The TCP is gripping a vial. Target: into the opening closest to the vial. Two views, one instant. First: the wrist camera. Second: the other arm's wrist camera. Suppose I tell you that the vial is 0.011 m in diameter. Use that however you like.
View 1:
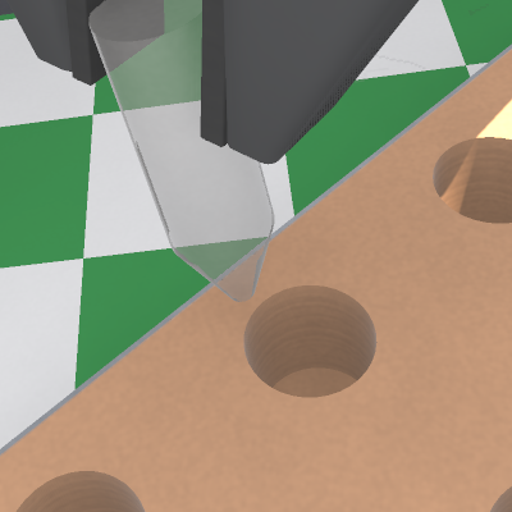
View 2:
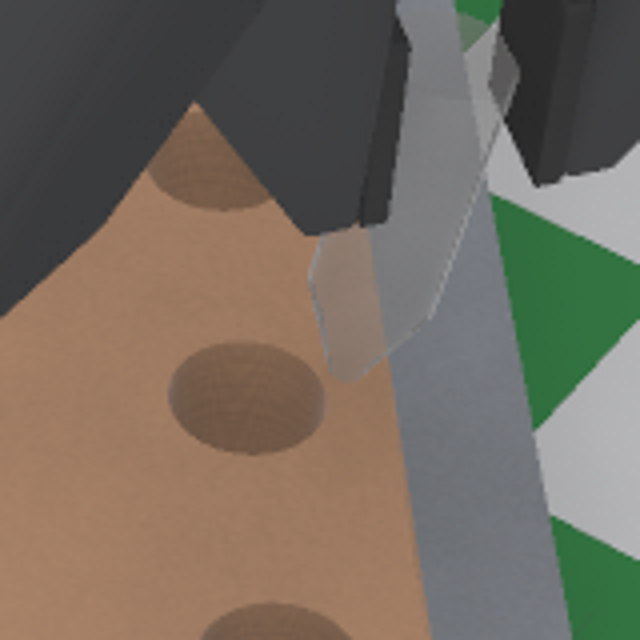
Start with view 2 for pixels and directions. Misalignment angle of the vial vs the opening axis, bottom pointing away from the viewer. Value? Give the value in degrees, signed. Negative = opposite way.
-2
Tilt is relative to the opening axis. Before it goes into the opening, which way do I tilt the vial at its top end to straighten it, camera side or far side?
Camera side
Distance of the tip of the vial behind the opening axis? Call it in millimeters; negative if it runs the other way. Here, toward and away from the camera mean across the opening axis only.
3.0
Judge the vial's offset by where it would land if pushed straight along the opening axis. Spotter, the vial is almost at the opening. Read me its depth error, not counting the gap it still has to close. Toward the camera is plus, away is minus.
-3.0 mm
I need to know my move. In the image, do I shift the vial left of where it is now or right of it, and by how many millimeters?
Left of it, 7.9 mm
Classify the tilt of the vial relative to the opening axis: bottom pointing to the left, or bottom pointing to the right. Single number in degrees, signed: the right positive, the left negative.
-8
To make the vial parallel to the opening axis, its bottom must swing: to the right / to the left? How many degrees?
right, 8°
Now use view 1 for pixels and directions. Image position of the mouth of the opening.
(309, 338)
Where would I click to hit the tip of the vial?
(242, 292)
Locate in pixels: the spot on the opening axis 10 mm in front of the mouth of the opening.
(302, 279)
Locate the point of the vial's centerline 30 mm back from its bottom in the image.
(169, 64)
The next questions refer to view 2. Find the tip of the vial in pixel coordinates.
(344, 370)
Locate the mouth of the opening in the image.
(247, 397)
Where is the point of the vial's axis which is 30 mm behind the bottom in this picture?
(433, 112)
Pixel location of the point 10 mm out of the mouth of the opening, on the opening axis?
(256, 315)
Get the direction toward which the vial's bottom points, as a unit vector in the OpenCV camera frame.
[-0.11, 0.69, 0.71]
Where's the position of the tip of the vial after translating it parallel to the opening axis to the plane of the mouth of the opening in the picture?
(342, 384)
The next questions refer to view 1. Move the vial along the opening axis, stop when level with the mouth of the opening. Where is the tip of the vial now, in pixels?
(244, 301)
